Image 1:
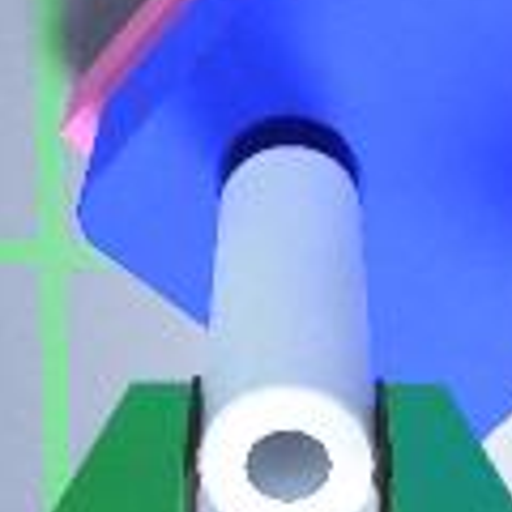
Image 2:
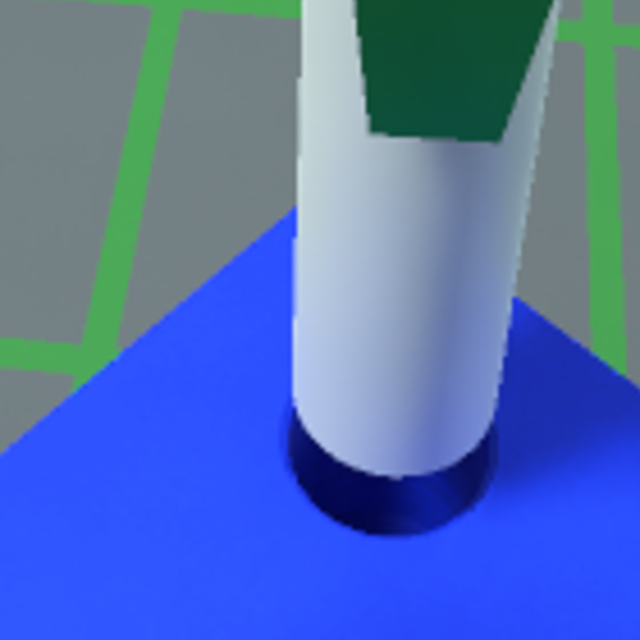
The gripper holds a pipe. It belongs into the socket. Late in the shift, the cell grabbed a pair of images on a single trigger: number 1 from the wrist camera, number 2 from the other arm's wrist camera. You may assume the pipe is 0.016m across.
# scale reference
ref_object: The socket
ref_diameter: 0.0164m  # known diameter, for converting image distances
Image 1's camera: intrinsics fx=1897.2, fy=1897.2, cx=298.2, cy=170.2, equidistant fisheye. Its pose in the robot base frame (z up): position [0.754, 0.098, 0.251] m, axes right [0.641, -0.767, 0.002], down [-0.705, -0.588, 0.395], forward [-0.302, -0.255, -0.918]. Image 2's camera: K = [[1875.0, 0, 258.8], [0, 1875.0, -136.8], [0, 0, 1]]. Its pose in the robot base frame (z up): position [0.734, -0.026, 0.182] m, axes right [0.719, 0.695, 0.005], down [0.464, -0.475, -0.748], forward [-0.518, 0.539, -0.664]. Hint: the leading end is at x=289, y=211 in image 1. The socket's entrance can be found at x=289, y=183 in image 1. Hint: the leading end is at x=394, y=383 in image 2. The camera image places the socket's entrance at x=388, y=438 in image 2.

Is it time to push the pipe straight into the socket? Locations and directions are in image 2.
Yes. It's lined up and straight, so push it straight in.
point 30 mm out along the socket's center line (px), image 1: x=289, y=299
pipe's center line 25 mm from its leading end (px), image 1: x=289, y=312
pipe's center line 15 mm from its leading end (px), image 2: x=405, y=267
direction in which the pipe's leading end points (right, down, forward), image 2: [0.00, 0.75, 0.66]
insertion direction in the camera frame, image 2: [0.00, 0.75, 0.66]
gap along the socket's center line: 7.9 mm
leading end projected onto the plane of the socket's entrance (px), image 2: x=389, y=438
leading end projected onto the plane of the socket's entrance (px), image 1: x=289, y=183
